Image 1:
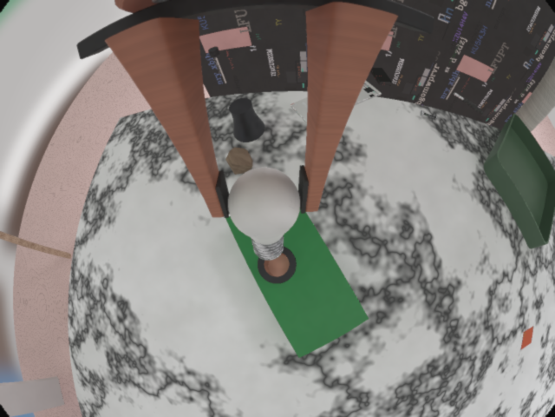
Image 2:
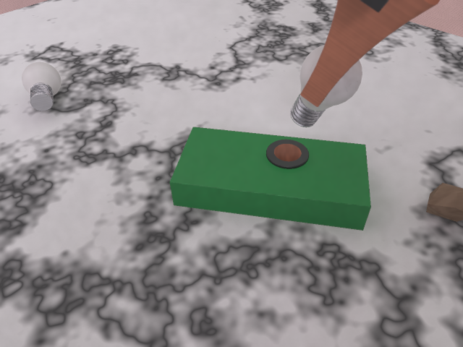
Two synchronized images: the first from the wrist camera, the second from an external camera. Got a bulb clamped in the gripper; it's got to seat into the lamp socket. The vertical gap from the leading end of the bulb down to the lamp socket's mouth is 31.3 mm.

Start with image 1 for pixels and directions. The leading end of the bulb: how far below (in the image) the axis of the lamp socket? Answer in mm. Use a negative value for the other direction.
-7.1

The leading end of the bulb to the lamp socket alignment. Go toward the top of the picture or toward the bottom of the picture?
down

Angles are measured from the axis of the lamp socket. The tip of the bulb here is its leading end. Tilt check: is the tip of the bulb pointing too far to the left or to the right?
left

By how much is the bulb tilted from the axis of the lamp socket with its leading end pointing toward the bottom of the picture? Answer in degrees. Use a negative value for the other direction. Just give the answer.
23

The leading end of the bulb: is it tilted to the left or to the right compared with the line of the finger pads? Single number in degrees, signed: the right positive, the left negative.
0
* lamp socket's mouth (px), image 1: (276, 264)
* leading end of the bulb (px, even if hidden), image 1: (268, 247)
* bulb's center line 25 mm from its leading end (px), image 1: (265, 219)
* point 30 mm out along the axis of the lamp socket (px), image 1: (269, 260)
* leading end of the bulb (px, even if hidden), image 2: (302, 116)
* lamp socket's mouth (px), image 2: (287, 152)
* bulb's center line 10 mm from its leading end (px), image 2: (309, 105)
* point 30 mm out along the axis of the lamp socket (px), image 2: (291, 114)
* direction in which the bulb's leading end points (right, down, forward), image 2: [-0.23, 0.45, 0.86]
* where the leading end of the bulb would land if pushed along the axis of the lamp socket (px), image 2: (297, 156)
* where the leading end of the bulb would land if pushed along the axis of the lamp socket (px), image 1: (275, 254)
